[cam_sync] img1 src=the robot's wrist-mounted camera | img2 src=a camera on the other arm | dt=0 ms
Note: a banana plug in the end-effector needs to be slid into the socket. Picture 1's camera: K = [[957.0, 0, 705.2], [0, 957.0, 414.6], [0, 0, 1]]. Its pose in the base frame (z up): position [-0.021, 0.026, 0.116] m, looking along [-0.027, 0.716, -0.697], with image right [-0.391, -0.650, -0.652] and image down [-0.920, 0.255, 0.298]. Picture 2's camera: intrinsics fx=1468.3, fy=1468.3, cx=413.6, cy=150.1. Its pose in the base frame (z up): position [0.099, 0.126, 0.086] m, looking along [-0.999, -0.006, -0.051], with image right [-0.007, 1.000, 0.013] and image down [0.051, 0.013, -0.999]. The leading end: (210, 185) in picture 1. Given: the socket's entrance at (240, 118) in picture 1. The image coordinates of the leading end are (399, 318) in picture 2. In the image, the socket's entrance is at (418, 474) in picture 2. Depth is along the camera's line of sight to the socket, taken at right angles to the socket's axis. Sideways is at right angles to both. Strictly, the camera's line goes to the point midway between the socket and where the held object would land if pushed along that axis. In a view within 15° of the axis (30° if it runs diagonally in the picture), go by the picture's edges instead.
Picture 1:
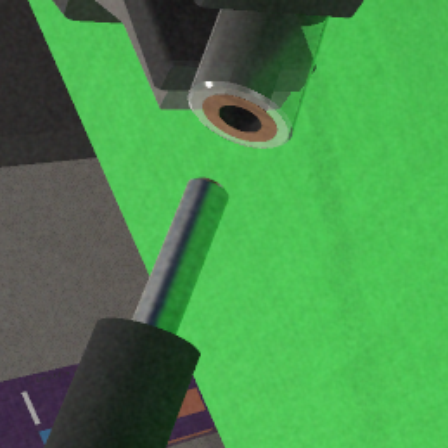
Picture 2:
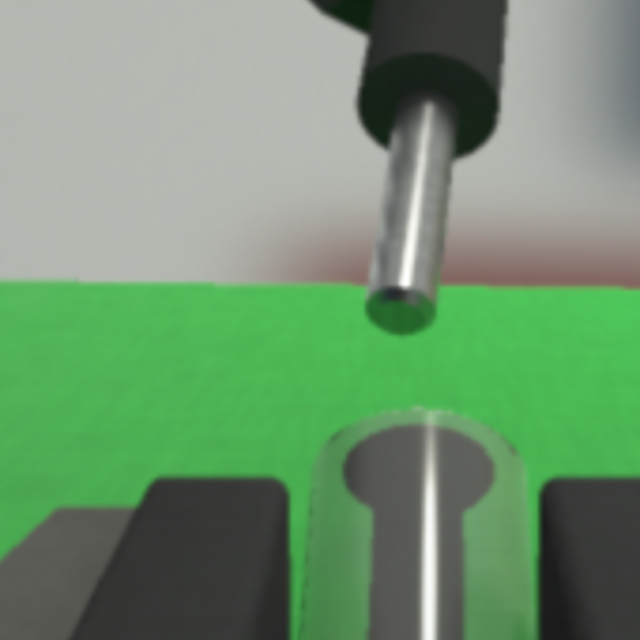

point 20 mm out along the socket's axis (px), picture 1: (186, 274)
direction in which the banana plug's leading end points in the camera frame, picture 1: [0.15, -0.92, 0.35]
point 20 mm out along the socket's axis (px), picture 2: (422, 205)
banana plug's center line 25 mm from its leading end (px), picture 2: (436, 43)
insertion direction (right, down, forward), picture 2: [-0.01, 0.64, -0.77]
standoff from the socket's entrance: 0.0099 m
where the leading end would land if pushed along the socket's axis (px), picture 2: (395, 464)
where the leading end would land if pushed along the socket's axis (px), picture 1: (236, 110)

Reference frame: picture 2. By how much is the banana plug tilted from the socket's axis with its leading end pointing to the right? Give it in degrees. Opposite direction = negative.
-5

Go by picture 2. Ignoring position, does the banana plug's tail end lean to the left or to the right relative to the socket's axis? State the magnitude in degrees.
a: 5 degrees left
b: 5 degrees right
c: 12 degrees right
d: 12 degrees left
b

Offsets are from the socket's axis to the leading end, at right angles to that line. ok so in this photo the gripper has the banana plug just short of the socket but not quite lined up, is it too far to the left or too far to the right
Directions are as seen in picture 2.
too far to the left

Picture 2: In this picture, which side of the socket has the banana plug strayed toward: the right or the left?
It has strayed toward the left.

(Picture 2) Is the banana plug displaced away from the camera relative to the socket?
No

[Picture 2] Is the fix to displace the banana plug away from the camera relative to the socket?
Yes

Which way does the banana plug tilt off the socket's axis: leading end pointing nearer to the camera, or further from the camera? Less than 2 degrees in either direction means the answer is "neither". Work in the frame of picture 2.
neither

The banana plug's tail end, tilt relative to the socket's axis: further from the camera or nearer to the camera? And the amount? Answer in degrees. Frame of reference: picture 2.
nearer, 1 degree
